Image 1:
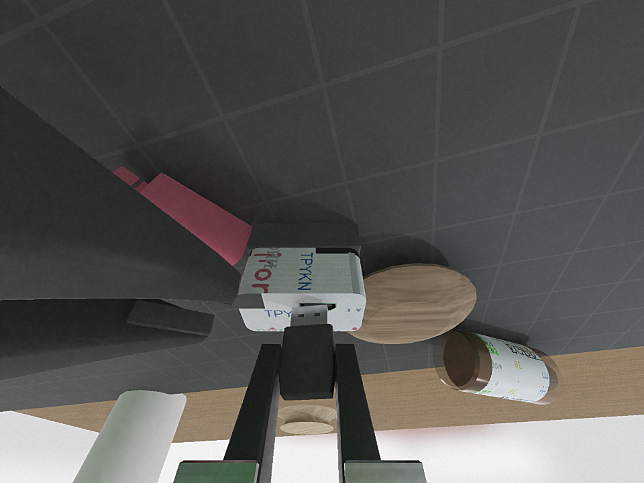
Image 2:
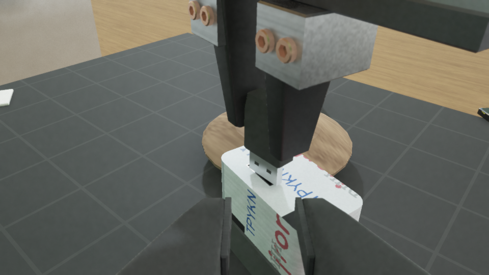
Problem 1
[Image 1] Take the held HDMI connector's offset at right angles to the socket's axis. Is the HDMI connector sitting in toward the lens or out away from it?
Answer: in

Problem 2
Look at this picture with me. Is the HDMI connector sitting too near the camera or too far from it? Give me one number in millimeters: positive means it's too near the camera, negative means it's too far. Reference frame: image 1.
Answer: +0.8 mm

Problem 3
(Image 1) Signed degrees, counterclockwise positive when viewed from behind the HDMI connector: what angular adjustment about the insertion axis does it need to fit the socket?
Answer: -7.5

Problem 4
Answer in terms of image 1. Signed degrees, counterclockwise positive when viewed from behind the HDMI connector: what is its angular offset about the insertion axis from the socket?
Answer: +7.5

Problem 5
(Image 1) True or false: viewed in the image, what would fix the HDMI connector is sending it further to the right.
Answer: True
